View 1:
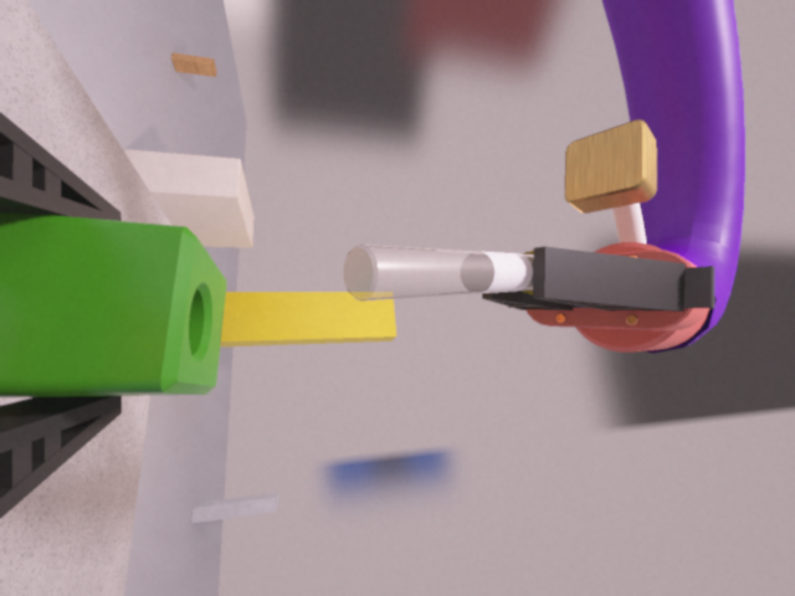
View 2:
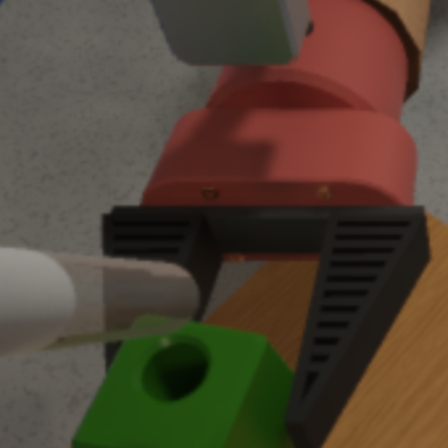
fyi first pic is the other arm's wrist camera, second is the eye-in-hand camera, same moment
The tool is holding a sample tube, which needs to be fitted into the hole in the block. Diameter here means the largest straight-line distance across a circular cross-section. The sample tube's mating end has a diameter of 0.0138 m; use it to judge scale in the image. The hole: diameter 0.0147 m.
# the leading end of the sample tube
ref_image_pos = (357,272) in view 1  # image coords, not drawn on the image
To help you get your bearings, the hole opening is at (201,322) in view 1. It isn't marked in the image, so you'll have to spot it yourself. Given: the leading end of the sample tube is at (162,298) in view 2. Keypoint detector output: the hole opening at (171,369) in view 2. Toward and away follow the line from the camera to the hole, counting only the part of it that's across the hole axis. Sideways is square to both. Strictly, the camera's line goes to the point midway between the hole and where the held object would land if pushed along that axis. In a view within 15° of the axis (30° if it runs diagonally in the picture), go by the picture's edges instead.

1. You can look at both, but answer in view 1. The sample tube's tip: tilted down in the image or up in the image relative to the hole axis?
Down
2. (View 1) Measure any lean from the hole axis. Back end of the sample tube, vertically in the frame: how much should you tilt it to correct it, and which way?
5°, down
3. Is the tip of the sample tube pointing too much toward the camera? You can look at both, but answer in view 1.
Yes
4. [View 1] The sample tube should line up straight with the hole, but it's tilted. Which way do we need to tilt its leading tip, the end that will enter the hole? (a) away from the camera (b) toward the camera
a
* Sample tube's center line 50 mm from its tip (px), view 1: (479,272)
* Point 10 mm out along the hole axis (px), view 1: (250,323)
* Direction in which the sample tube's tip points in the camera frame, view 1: [-0.75, 0.06, -0.66]
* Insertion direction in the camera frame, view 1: [-0.97, -0.04, -0.24]
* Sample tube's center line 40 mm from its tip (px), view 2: (50,300)
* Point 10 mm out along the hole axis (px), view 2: (151,352)
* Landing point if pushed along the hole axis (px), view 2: (230,365)
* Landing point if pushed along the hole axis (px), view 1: (204,263)
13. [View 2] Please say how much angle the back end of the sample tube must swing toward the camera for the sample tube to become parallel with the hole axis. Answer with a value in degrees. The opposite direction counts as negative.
-24
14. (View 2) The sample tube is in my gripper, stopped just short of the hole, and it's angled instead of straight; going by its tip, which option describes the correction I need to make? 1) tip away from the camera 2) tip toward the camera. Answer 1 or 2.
2
